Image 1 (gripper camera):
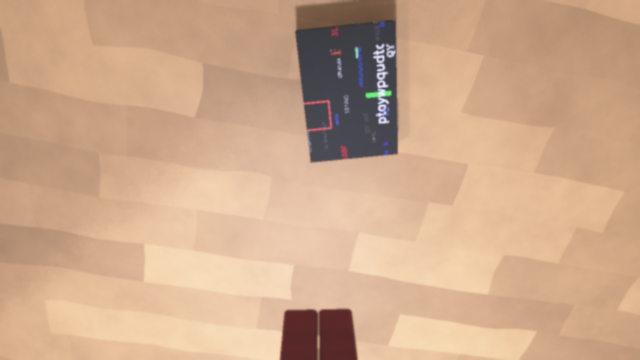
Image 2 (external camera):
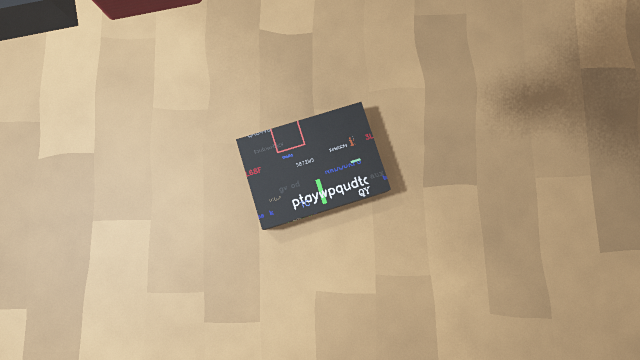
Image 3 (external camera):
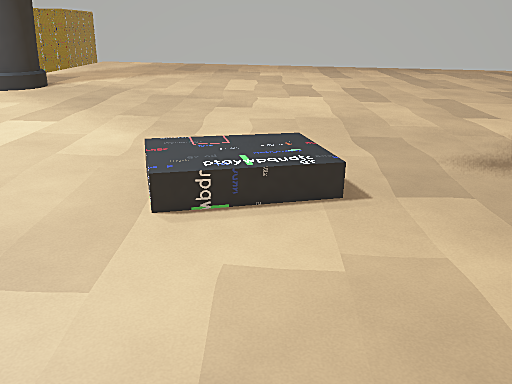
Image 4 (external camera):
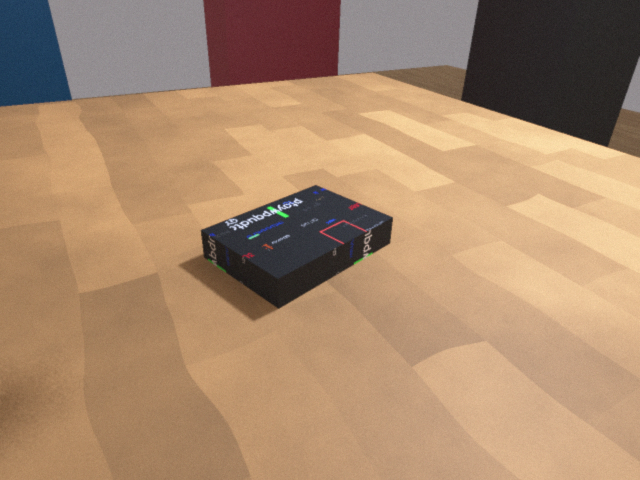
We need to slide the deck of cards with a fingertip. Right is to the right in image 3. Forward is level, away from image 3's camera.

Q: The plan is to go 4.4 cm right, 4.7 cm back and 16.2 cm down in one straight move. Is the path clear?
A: Yes.
